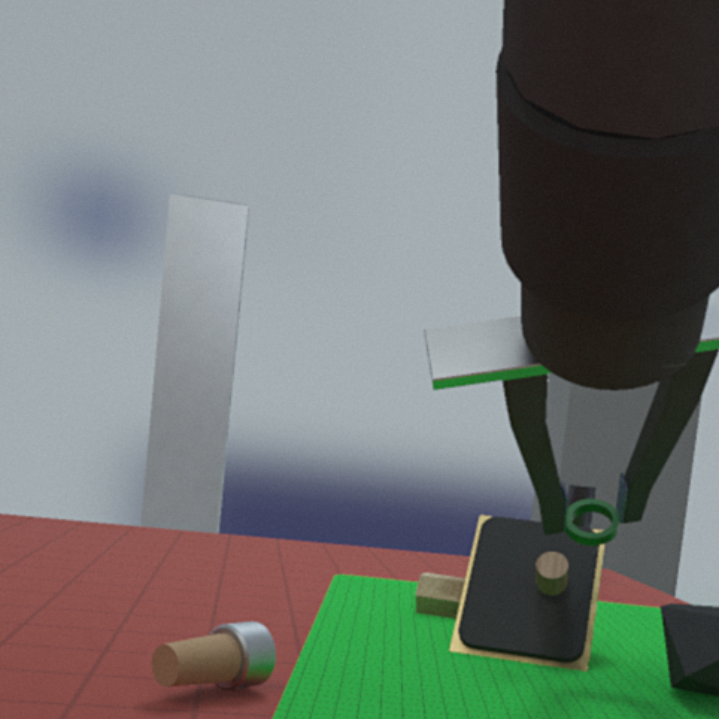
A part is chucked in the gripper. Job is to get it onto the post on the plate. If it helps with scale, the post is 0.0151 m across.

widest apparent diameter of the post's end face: 32 px
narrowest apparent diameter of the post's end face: 26 px

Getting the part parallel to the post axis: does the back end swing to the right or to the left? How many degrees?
right, 2 degrees

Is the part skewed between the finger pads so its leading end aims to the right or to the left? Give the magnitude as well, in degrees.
Unclear from this view: somewhere between 14 degrees left and 14 degrees right. A closer look or another angle would help.

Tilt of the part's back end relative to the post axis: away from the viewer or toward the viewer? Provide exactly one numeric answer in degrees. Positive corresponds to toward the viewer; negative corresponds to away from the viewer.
-10

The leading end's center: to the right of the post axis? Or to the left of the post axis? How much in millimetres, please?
right, 17.1 mm

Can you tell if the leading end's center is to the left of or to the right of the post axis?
right
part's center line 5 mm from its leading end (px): (591, 518)
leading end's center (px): (591, 526)
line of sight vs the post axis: 32 degrees
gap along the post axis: 32.0 mm
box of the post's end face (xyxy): [536, 551, 568, 578]
